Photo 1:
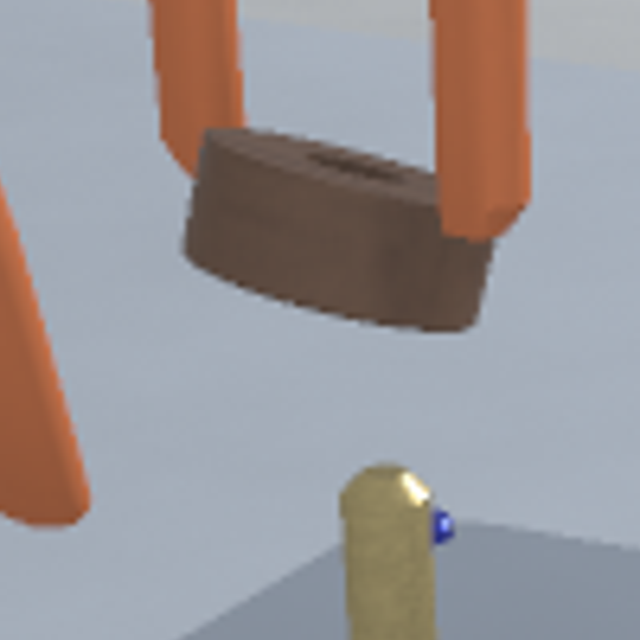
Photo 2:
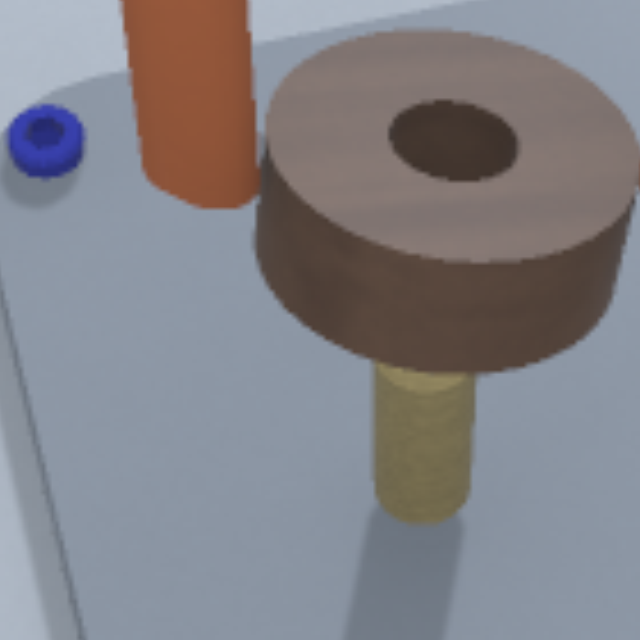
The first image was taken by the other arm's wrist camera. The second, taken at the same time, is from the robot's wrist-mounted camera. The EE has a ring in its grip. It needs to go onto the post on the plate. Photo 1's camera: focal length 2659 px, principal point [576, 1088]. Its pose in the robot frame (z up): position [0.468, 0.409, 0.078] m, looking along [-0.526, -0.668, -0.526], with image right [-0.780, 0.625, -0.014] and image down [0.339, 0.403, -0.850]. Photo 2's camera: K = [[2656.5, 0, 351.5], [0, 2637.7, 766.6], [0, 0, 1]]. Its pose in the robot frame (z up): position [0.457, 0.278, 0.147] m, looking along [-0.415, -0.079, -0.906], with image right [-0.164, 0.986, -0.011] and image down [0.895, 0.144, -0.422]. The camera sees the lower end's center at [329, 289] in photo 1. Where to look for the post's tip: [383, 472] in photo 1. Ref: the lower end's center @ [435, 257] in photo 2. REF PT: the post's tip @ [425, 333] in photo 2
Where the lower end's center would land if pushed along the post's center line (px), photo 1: [342, 488]
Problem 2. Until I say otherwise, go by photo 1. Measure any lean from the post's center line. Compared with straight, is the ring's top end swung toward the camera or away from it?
The top end is swung away from the camera.
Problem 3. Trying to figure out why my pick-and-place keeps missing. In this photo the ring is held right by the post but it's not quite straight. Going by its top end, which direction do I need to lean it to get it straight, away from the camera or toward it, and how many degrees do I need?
Toward the camera, 6°
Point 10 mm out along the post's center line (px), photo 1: [375, 320]
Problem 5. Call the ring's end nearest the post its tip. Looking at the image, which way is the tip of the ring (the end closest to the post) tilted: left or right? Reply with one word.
left
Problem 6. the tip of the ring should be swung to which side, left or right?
right
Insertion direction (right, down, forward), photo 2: [0.01, 0.42, 0.91]
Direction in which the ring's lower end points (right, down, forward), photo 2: [-0.10, 0.64, 0.76]
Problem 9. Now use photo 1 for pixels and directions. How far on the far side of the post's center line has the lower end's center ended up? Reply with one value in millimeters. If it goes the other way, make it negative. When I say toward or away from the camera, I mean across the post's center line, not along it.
-2.9
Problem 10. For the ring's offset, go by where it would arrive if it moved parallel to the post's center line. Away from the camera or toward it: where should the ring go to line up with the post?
Away from it
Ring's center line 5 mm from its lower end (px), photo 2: [447, 179]
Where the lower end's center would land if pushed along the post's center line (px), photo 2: [431, 393]
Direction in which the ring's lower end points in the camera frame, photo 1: [-0.24, 0.88, 0.41]
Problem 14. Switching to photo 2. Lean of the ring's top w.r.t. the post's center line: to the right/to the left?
Right
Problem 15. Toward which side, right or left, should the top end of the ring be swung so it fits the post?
left
